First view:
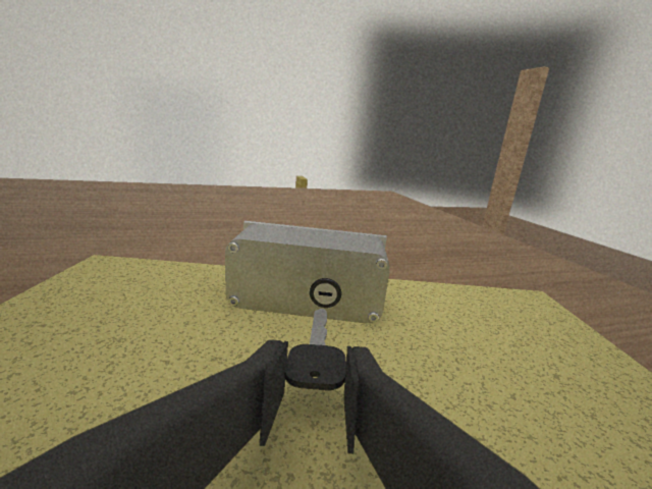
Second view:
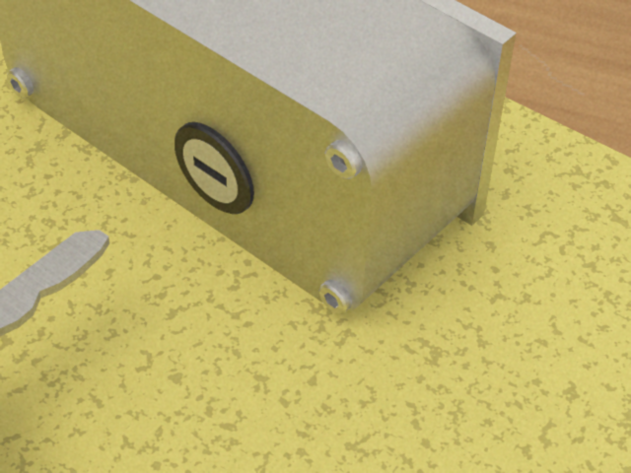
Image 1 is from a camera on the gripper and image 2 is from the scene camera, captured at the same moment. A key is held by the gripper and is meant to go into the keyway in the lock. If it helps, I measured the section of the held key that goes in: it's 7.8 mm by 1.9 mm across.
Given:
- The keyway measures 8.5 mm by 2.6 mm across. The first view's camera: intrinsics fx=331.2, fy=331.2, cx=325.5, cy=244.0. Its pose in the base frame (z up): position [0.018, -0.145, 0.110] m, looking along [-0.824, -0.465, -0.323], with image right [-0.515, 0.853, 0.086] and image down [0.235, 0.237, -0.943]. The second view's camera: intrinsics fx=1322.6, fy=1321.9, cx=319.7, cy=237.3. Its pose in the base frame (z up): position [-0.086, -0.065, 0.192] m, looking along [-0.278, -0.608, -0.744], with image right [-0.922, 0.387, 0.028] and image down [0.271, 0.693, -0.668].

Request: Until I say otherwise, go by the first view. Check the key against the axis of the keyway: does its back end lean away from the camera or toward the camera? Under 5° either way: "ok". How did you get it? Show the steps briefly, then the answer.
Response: Tip at (322, 310)
50 mm back along its center line: (315, 375)
If it were straight, that would be at (310, 377)
The difference has a component of 2.0 px toward the camera
At about 2.16 px/mm, that's 2.0 / 2.16 = 0.9 mm
Its back end leans asin(0.9 / 50) = 1° that way, so its tip points away from the camera
Answer: ok
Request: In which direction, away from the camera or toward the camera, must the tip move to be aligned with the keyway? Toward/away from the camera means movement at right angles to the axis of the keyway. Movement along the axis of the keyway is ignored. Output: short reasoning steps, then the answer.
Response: The first view: tip at (322, 310), keyway at (325, 293)
The second view: tip at (104, 236), keyway at (210, 171)
Let g be the gap along the axis, d the offset away from the first view's camera, and s the offset to the right in the first view
s ≈ 0.1 mm
In the first view it looks 8.6 mm out along the axis: 0.46 g + 0.89 d = 8.6
In the second view it looks 21.3 mm out along the axis: 0.87 g + 0.42 d - 0.26 s = 21.3
Solving: g = 26.4 mm, d = -4.0 mm
Answer: away
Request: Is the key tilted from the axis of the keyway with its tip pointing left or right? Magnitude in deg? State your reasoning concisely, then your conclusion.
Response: Tip at (322, 310)
50 mm back along its center line: (315, 375)
If it were straight, that would be at (310, 377)
The difference has a component of 4.0 px right
At about 2.64 px/mm, that's 4.0 / 2.64 = 1.5 mm
Its back end leans asin(1.5 / 50) = 2° that way, so its tip points left
Answer: 2° left
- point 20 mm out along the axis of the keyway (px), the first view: (322, 310)
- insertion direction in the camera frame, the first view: [0.08, -0.32, 0.95]
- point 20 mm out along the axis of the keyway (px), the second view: (131, 230)
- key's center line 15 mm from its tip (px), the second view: (40, 286)
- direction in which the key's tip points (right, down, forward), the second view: [0.63, -0.56, 0.55]
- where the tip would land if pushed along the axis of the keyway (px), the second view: (210, 157)
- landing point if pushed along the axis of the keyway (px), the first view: (326, 288)
